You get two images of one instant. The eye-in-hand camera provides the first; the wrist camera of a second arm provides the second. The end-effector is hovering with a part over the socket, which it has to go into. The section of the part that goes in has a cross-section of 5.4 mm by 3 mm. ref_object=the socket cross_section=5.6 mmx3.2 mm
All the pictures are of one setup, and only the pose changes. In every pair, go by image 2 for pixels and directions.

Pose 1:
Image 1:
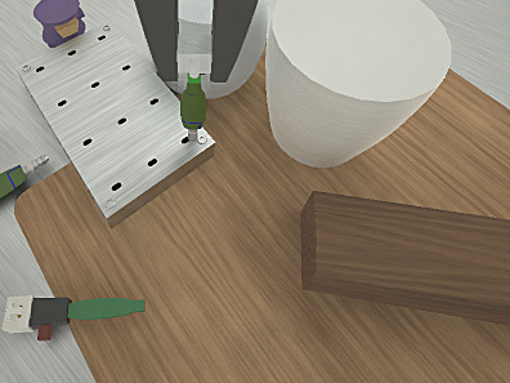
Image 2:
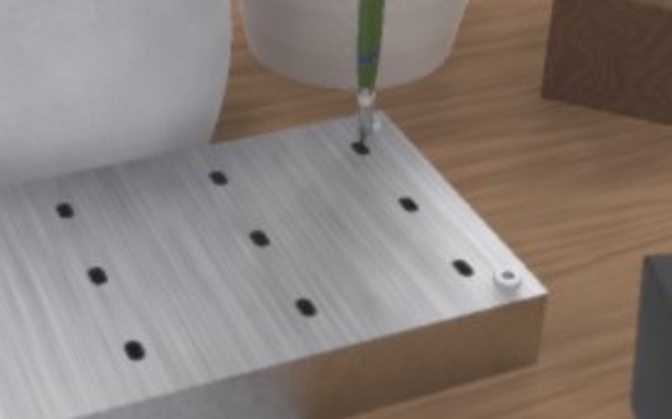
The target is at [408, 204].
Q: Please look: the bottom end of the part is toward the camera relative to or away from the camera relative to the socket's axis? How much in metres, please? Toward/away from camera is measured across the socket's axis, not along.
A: 0.0240 m away

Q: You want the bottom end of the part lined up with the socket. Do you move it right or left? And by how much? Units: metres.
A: 0.0102 m right
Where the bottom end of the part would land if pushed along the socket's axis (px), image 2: [364, 138]

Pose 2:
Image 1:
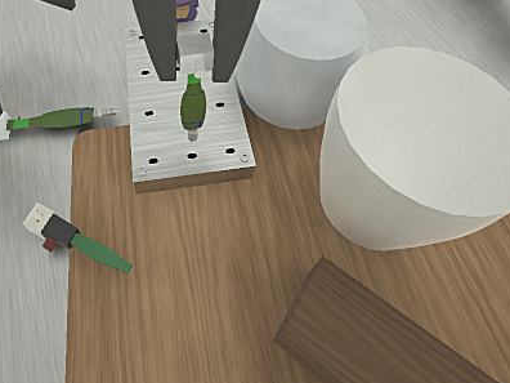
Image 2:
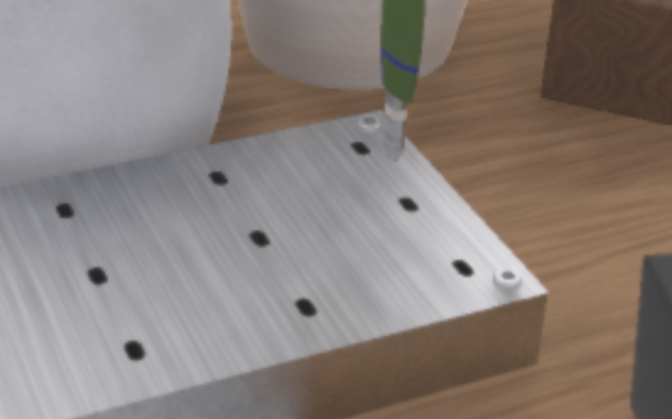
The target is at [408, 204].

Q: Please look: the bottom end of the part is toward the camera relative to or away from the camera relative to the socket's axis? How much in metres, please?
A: 0.0011 m toward

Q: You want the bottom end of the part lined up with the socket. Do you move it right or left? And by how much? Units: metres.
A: 0.0039 m right
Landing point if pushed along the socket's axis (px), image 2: [388, 206]

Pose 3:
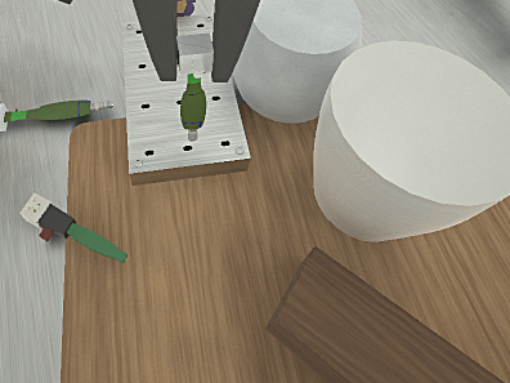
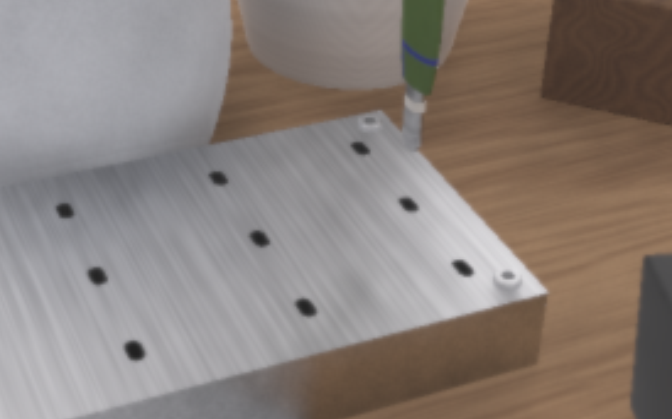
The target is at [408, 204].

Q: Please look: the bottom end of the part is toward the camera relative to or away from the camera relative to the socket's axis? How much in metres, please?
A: 0.0029 m away

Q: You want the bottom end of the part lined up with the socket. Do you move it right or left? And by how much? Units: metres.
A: 0.0003 m right
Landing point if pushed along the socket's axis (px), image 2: [407, 196]
